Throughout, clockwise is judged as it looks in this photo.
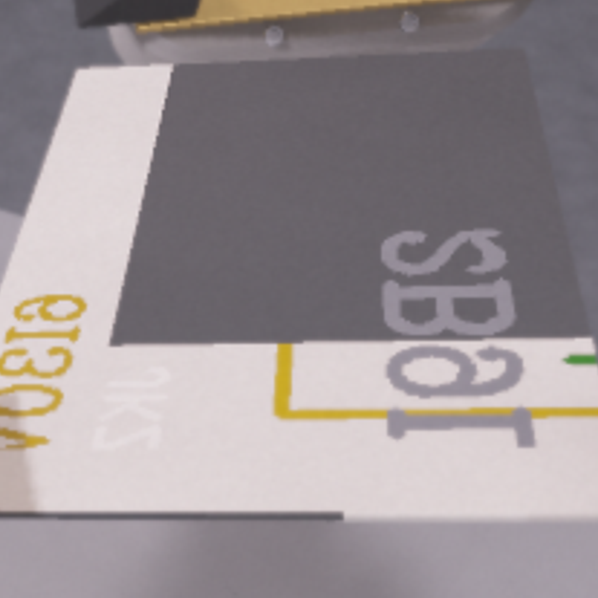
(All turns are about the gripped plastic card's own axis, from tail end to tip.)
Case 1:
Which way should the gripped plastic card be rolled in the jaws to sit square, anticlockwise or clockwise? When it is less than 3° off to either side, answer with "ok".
ok
